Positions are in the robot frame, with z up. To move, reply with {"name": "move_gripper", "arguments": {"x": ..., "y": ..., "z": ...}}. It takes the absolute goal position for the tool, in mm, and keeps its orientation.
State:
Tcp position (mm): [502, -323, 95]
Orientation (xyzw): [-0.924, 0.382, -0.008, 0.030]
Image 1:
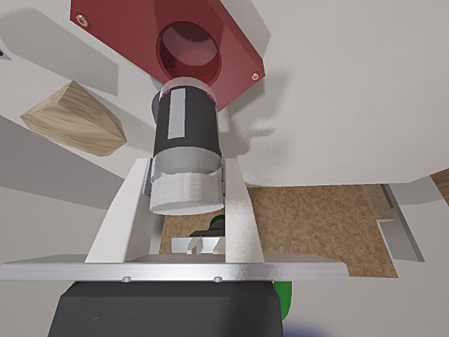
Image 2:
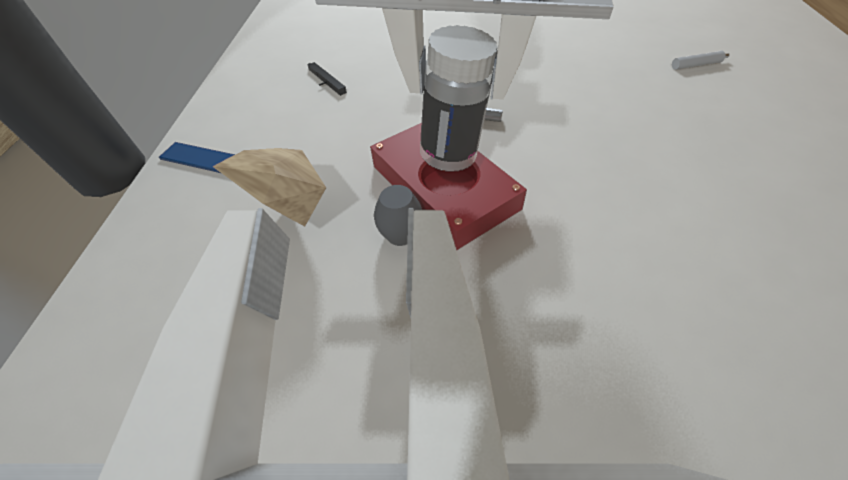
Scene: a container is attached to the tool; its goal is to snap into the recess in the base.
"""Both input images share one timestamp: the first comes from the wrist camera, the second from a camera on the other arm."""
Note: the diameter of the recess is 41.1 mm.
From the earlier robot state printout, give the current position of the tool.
[502, -323, 95]

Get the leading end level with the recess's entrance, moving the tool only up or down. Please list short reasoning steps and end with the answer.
Now at [502, -323, 95]
Move by [0, 0, -26]
x: 502 + 0 = 502
y: -323 + 0 = -323
z: 95 - 26 = 69
Answer: {"name": "move_gripper", "arguments": {"x": 502, "y": -323, "z": 69}}
